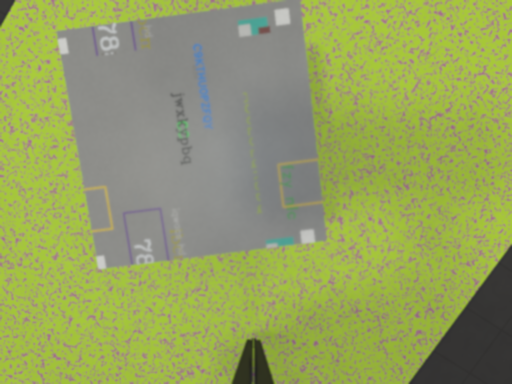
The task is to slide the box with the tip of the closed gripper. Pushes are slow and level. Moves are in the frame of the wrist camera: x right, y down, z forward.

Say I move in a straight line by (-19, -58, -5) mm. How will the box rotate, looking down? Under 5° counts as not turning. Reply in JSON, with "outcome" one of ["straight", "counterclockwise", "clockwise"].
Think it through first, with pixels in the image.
The push goes from (253, 346) to (204, 203).
In the image, it goes mostly up.
The center of mass is at (207, 144). Projected to the push's height, it's at (212, 147).
The push's line passes left of the center of mass.
Pushing up, left of the center of mass, turns it clockwise.
Answer: {"outcome": "clockwise"}
